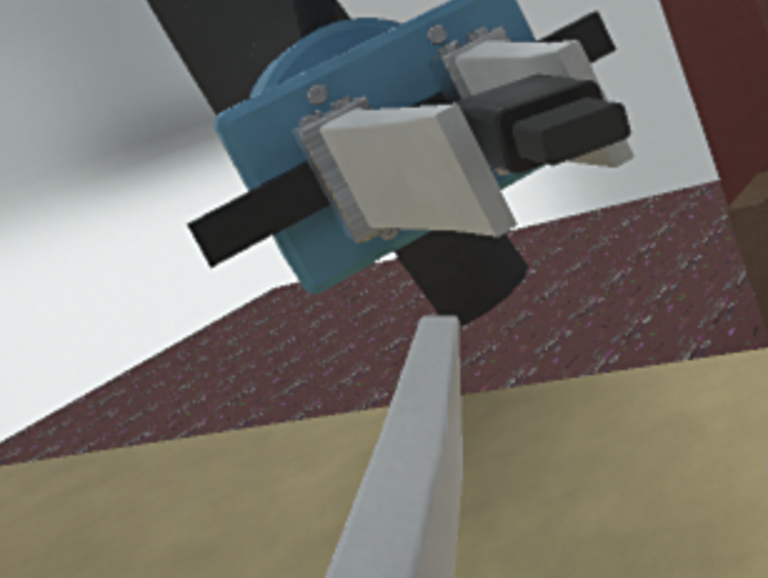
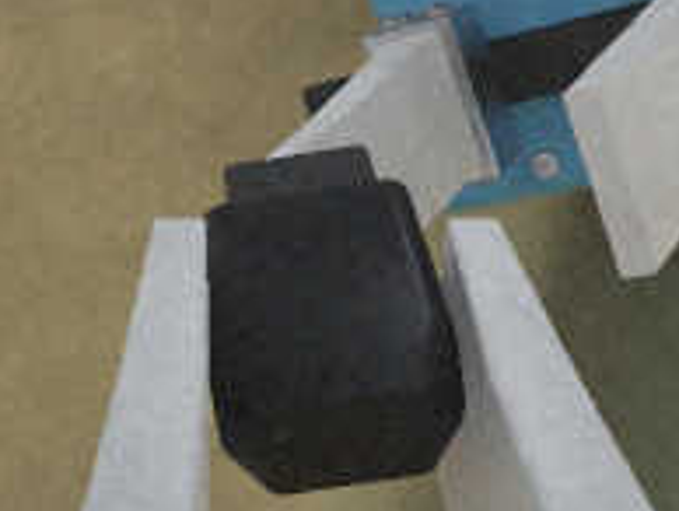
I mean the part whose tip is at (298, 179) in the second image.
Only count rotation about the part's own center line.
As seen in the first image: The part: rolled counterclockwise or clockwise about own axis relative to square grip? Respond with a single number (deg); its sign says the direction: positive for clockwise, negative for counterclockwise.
9.3
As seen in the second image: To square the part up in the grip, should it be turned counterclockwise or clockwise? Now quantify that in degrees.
Clockwise, 9.3 deg
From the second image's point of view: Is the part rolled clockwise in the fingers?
No
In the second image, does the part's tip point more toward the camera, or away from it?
Away
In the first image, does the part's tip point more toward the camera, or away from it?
Toward
